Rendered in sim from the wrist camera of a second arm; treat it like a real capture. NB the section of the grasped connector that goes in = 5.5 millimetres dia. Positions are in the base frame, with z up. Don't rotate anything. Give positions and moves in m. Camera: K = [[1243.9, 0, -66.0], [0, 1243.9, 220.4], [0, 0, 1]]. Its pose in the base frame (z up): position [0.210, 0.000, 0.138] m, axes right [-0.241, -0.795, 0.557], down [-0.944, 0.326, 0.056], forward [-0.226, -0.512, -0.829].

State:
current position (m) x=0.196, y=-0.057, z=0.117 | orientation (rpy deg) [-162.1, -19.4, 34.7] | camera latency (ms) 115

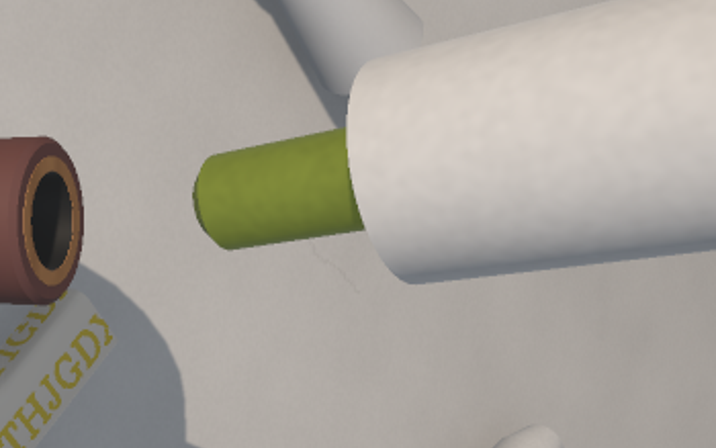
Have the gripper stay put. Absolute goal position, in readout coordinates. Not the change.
x=0.196, y=-0.057, z=0.117
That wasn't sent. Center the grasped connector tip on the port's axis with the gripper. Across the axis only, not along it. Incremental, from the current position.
x=-0.001, y=0.001, z=0.000
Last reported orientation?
[-162.1, -19.4, 34.7]
